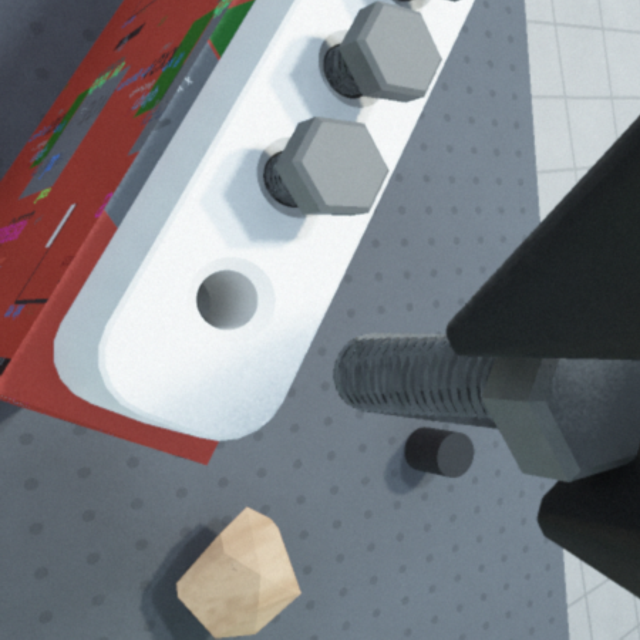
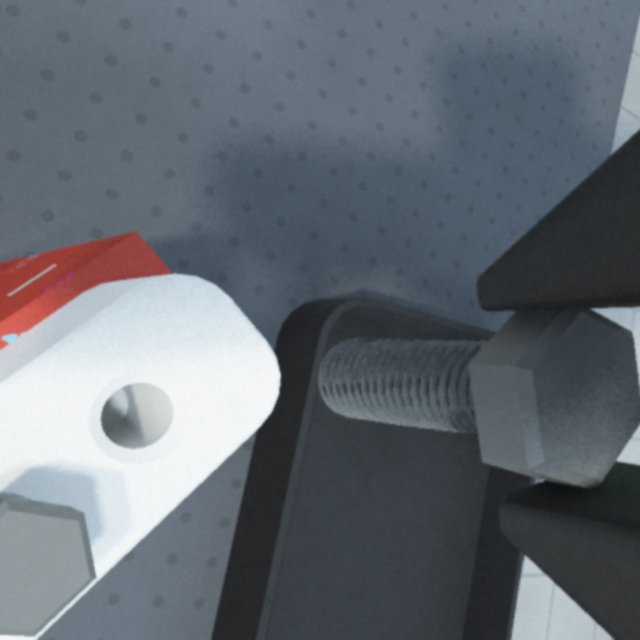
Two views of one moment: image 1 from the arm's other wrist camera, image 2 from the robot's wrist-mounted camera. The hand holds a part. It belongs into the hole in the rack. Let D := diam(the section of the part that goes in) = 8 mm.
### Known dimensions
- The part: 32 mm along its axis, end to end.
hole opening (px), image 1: [233, 300]
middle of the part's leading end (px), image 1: [367, 372]
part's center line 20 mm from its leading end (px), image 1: [497, 381]
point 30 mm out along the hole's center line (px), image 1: [347, 296]
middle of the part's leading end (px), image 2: [353, 377]
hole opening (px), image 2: [143, 416]
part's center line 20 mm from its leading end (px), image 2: [482, 387]
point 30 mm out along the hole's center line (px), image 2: [252, 437]
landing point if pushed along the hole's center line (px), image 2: [192, 366]
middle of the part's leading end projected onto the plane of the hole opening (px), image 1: [210, 358]
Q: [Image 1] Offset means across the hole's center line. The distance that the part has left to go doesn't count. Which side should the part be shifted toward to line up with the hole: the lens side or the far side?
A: the far side
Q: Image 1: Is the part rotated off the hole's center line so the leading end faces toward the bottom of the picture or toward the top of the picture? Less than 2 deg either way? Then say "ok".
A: ok
